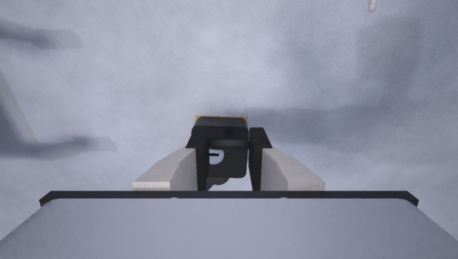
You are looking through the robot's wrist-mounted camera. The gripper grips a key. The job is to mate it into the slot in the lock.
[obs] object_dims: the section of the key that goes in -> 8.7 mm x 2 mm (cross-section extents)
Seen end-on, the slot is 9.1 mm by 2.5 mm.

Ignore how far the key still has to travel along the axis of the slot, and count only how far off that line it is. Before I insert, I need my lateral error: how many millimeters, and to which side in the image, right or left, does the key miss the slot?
12.1 mm, right

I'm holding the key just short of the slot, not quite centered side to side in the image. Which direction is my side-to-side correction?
Leftward.

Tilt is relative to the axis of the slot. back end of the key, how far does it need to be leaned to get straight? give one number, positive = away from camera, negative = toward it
+29°

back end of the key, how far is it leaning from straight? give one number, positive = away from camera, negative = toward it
-29°

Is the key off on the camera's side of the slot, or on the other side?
the camera's side

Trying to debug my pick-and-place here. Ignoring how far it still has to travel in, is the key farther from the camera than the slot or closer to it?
Closer

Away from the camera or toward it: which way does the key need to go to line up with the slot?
away

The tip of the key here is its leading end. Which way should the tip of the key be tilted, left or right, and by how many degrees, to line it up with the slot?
Left, 3 degrees

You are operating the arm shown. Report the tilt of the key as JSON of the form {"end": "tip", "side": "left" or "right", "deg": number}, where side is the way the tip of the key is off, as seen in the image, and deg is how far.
{"end": "tip", "side": "right", "deg": 3}
